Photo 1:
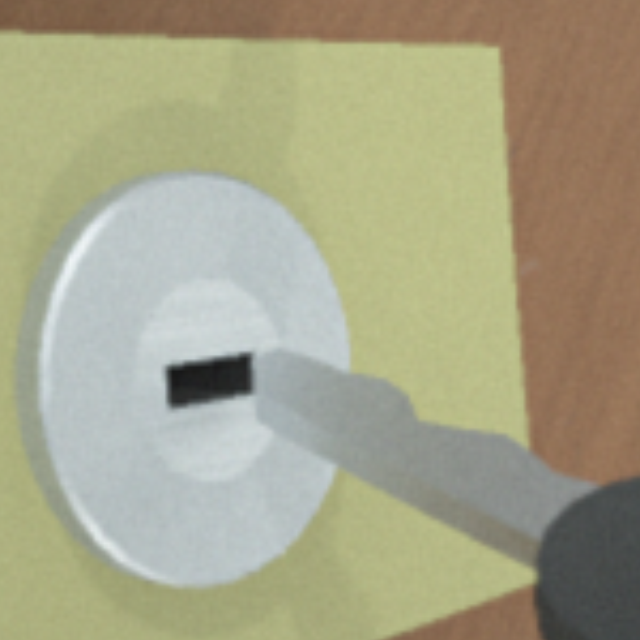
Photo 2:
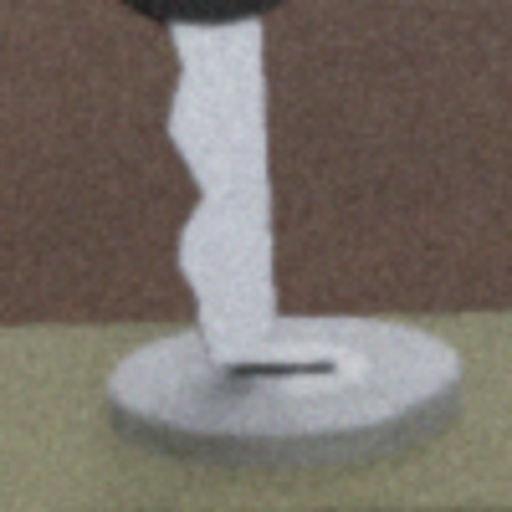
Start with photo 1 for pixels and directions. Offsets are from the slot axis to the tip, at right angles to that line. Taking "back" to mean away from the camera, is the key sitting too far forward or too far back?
too far back
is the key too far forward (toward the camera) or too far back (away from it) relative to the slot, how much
too far back, 4.4 mm
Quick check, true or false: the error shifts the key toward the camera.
False
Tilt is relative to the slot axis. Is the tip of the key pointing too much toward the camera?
Yes
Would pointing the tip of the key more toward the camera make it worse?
Yes
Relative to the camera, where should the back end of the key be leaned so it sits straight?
Toward the camera
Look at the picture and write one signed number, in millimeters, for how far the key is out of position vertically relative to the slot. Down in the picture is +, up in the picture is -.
-1.0 mm
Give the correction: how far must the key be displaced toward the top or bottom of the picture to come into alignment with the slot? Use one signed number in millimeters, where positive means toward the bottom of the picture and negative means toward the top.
+1.0 mm
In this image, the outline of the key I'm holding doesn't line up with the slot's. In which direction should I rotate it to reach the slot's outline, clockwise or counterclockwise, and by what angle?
Clockwise, 15°.
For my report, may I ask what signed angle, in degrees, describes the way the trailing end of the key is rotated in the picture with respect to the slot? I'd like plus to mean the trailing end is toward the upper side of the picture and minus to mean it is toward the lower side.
-19°
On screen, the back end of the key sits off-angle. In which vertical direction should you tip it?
Up
